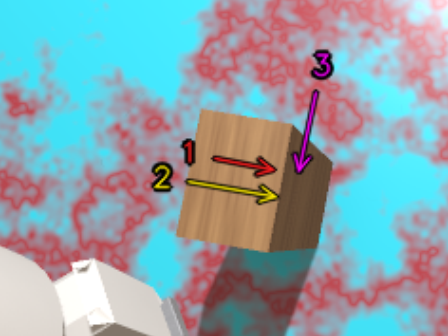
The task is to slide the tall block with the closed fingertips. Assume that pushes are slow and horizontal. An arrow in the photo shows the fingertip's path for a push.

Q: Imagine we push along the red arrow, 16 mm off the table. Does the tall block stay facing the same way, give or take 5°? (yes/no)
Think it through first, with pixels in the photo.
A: The push goes from (214, 158) to (273, 169).
In the photo, it goes mostly right.
The center of mass is at (270, 191). Projected to the push's height, it's at (289, 198).
The push's line passes above the center of mass.
Pushing right, above the center of mass, turns it clockwise.
Answer: no
